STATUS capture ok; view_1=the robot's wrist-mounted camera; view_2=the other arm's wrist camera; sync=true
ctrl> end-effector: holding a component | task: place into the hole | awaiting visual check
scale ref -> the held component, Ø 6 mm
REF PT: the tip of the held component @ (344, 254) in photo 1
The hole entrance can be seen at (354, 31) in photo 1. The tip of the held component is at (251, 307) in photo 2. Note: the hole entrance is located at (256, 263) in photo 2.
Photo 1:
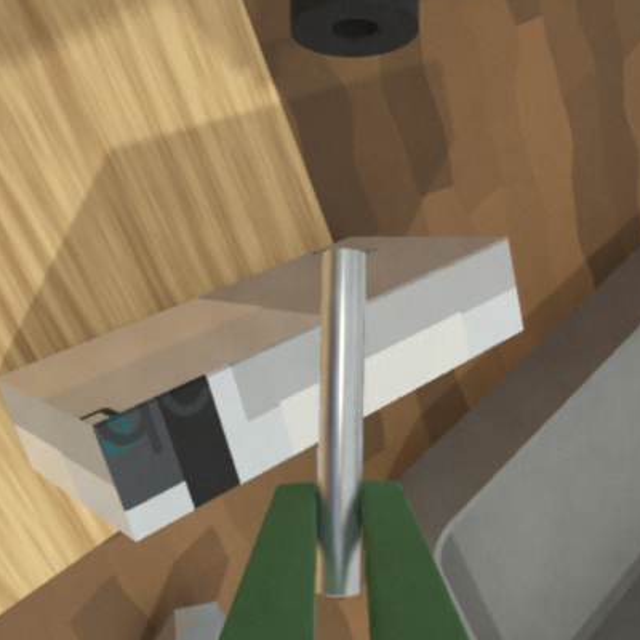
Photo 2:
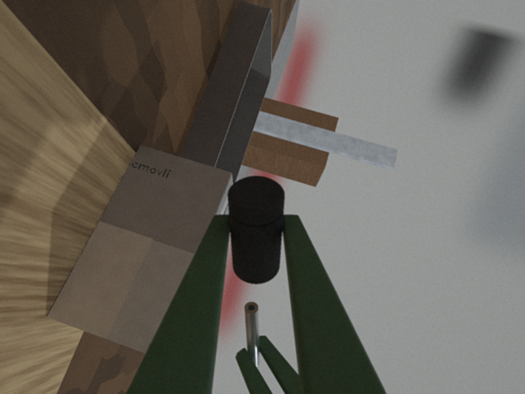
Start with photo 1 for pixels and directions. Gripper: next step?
Tilt the component's tail end 4° away from the viewer, pivoting on its tip. Move the component 1.7 mm to the right and 1.2 mm toward the viewer. Then push it straight in.
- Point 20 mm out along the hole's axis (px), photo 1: (356, 178)
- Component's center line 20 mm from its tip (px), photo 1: (341, 400)
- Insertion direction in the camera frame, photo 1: [-0.01, -1.00, 0.01]
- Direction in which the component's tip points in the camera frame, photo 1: [0.02, -1.00, 0.07]
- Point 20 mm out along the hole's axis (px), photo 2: (256, 294)
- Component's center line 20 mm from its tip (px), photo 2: (252, 333)
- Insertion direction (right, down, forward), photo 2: [0.00, -0.76, -0.65]
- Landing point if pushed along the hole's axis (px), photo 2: (250, 264)
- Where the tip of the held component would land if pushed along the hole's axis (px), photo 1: (342, 35)

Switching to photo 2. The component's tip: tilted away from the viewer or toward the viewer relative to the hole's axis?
Away

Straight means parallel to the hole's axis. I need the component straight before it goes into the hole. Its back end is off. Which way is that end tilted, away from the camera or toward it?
Toward the camera.
